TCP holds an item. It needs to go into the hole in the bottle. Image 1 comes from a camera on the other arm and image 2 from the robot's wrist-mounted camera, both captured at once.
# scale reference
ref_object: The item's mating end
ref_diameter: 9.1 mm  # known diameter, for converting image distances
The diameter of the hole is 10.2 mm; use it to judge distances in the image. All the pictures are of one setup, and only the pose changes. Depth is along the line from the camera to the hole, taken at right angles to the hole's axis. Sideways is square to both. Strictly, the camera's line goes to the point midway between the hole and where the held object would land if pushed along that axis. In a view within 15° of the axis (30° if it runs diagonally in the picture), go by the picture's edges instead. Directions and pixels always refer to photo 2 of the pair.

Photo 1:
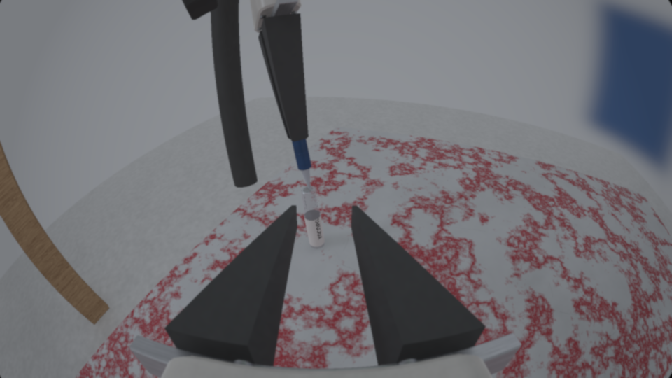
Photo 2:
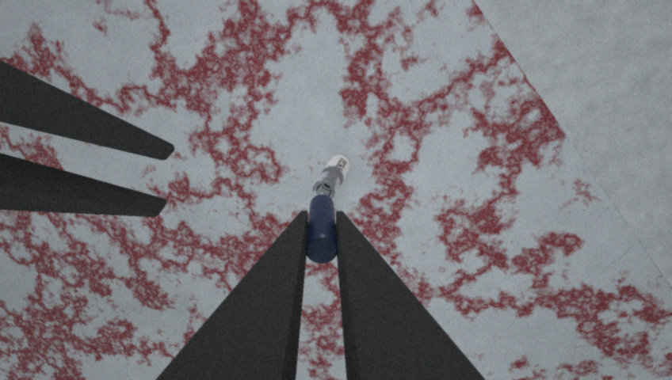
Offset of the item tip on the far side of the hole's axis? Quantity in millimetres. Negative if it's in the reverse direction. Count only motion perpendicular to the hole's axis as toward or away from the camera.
1.6
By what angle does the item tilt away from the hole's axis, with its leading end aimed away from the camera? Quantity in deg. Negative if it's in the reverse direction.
6
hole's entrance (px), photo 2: [323, 191]
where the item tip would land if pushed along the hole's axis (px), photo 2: [322, 193]
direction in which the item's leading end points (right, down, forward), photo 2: [-0.04, -0.29, 0.95]
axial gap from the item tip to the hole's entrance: 1.0 mm

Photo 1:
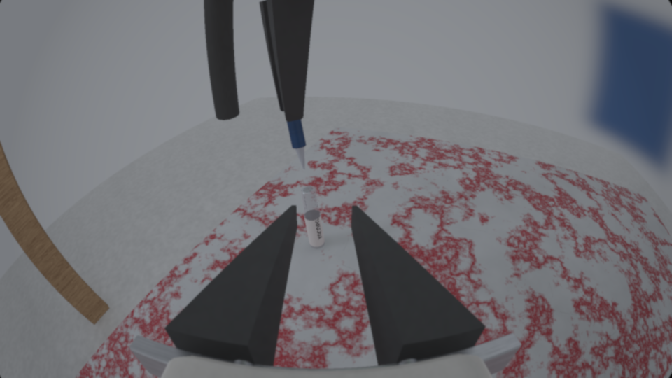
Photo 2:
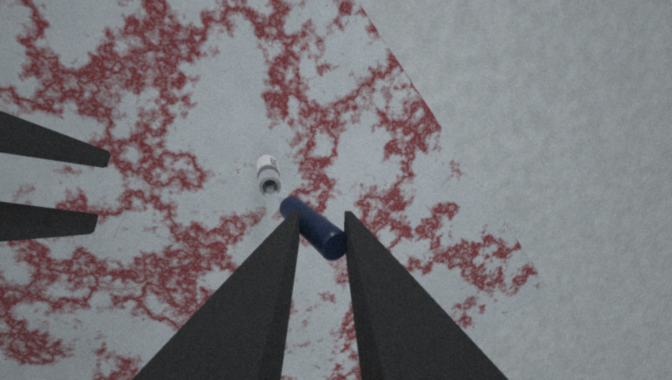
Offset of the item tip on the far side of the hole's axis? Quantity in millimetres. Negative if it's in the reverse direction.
0.6
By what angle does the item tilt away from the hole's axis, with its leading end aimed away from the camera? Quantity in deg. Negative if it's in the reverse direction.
-2
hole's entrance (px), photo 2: [270, 187]
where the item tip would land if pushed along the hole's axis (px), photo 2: [276, 187]
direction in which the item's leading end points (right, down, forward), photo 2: [-0.48, -0.26, 0.84]
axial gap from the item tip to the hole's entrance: 20.9 mm
